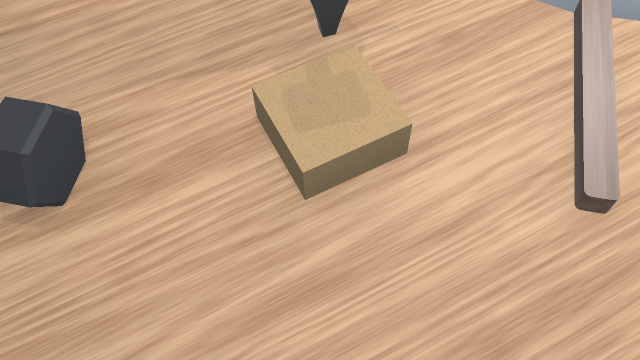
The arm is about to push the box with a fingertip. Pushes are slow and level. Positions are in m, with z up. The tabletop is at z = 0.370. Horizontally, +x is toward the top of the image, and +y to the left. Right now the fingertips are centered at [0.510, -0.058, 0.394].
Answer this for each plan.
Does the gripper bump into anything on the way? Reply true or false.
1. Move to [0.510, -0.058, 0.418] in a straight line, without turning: false
